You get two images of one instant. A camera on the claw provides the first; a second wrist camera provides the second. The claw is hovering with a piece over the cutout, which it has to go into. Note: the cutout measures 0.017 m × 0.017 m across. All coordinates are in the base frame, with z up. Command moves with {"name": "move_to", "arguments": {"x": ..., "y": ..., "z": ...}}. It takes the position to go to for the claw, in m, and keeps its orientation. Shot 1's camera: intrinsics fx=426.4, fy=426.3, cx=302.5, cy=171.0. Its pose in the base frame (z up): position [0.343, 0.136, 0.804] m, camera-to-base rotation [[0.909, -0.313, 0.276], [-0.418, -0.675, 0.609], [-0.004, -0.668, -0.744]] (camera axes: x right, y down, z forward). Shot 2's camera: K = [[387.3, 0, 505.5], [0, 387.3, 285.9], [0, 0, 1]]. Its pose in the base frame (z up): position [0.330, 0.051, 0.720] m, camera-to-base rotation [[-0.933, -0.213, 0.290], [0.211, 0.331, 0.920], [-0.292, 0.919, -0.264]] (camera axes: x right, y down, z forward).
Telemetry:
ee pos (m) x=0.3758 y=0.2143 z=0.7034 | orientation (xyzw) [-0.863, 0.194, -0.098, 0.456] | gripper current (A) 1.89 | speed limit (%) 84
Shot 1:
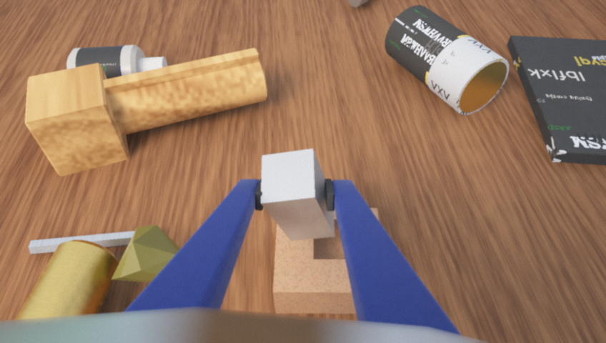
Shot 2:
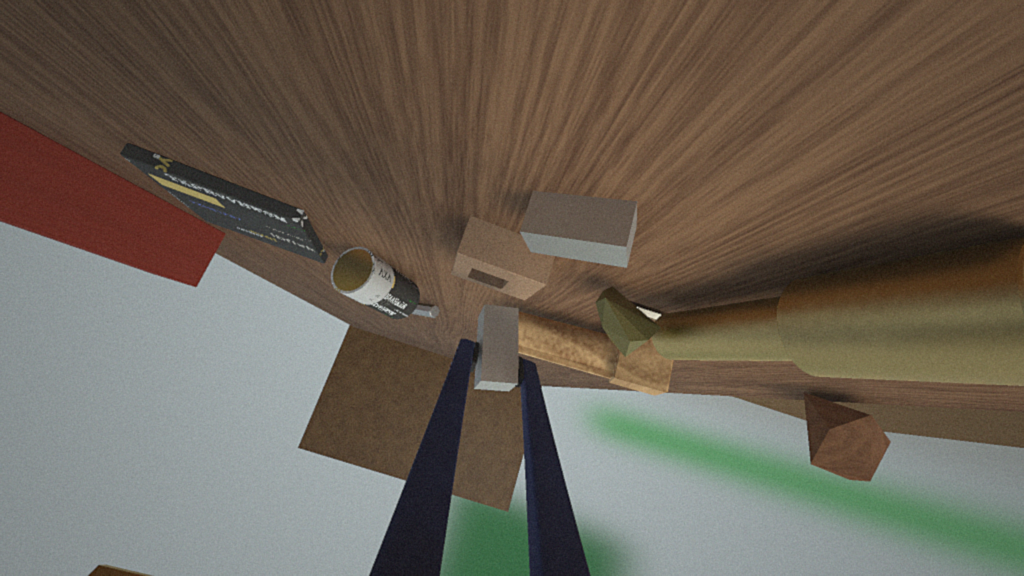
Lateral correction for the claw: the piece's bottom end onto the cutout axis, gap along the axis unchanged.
{"name": "move_to", "arguments": {"x": 0.3841, "y": 0.2106, "z": 0.7034}}
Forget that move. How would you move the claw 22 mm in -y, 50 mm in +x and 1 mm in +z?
{"name": "move_to", "arguments": {"x": 0.4258, "y": 0.1923, "z": 0.7044}}
